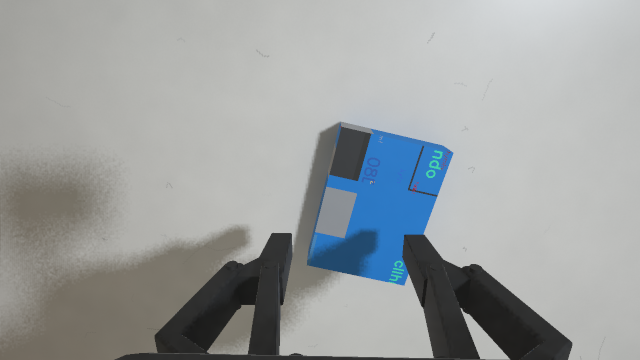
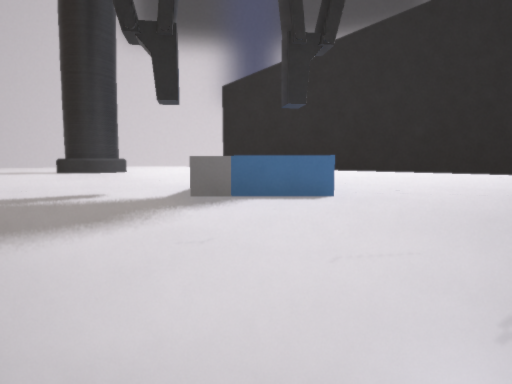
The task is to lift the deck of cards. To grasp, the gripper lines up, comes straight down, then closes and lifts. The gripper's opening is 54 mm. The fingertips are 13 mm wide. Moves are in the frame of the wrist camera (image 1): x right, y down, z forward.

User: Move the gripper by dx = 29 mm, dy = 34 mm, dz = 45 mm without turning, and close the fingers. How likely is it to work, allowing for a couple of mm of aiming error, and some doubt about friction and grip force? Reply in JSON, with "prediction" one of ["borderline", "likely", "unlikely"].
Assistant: {"prediction": "unlikely"}
